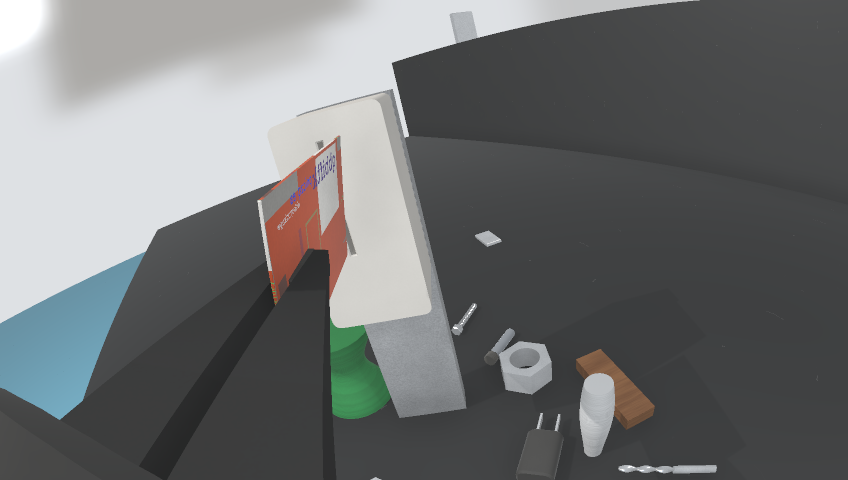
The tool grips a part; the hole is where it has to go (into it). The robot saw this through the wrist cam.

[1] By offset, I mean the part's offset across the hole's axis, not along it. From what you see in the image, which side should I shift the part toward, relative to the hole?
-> The left
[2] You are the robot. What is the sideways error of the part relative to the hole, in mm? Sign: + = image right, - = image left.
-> +4.7 mm
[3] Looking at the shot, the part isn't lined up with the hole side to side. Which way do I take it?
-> Left
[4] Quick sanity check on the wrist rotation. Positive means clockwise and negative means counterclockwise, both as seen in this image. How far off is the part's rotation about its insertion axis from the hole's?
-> 13°
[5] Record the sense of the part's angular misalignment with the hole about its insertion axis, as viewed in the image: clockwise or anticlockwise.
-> clockwise
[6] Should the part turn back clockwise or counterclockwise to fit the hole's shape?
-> counterclockwise
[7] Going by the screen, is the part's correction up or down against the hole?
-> The correction is down on the screen.
